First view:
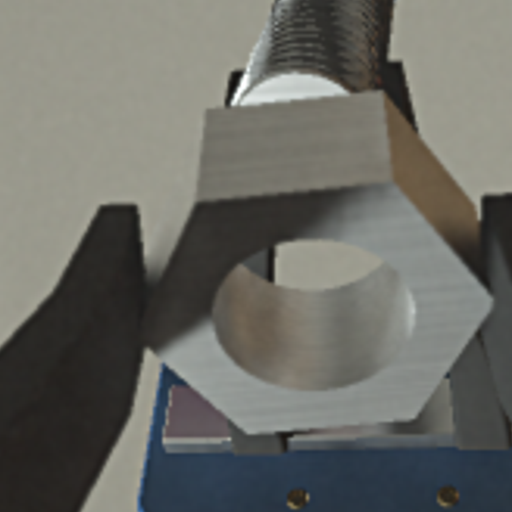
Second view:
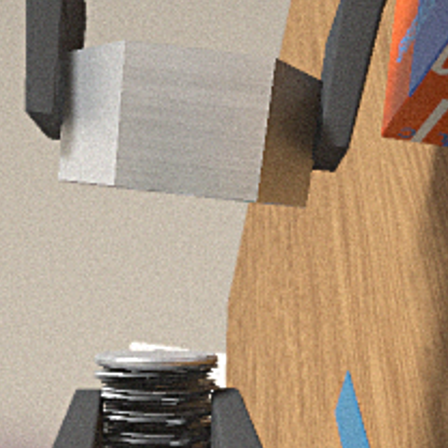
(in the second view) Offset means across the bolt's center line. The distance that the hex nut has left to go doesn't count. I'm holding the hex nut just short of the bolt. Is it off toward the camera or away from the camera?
It's off away from the camera.
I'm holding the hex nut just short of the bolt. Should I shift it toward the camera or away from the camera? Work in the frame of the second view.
I should shift it toward the camera.
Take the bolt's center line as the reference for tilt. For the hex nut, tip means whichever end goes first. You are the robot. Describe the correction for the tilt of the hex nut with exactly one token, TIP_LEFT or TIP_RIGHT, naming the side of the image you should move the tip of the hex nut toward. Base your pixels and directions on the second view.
TIP_RIGHT
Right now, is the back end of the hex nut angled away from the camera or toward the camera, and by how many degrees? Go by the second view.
Toward the camera, 6.8 degrees
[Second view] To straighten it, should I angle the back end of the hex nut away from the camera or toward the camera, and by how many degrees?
Away from the camera, 6.8 degrees
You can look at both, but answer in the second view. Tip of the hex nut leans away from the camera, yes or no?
Yes
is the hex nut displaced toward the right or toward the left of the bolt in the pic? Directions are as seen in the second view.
toward the right
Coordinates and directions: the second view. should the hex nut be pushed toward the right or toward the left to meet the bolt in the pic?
toward the left
